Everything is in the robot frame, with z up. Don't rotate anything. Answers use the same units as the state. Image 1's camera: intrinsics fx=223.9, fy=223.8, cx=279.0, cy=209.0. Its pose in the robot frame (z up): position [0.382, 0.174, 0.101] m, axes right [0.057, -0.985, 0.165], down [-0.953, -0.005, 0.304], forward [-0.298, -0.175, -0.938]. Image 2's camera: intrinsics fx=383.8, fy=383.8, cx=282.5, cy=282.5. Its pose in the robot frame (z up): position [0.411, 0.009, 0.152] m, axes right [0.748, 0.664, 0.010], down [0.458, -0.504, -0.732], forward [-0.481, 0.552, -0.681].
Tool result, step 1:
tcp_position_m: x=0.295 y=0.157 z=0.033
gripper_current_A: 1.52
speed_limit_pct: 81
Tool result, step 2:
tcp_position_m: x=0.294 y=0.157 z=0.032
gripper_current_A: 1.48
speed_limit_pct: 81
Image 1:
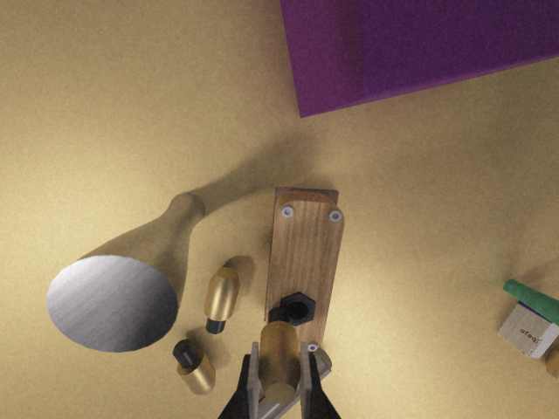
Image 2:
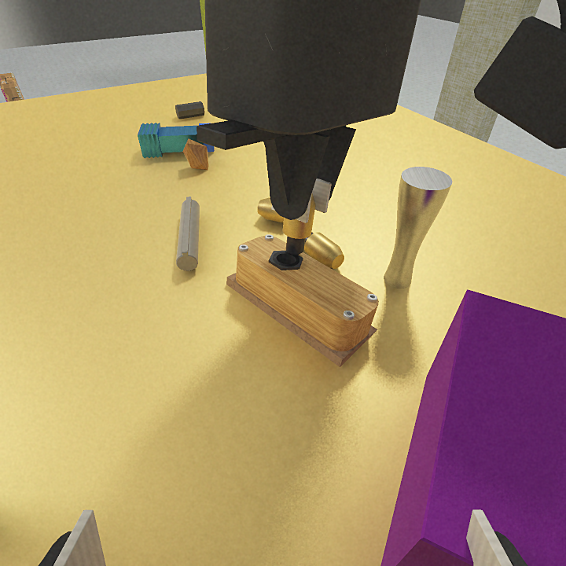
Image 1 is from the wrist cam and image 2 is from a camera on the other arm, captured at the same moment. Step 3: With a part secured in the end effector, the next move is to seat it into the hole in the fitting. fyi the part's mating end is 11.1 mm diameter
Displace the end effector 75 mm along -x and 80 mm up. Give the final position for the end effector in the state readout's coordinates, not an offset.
x=0.219 y=0.157 z=0.112
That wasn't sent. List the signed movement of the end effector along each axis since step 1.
x=-0.001 y=0.000 z=-0.001
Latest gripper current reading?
1.48 A
